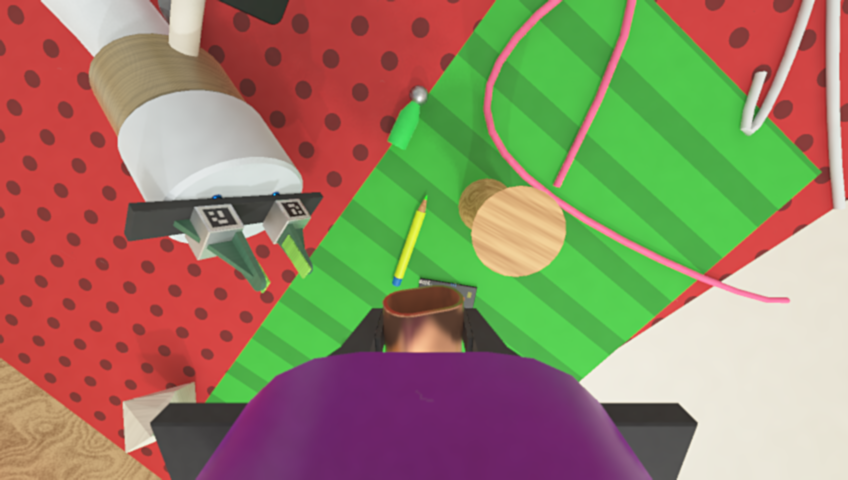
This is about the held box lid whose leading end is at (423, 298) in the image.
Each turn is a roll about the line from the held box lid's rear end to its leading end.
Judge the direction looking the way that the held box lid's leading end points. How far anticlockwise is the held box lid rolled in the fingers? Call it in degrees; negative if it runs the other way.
-18.6
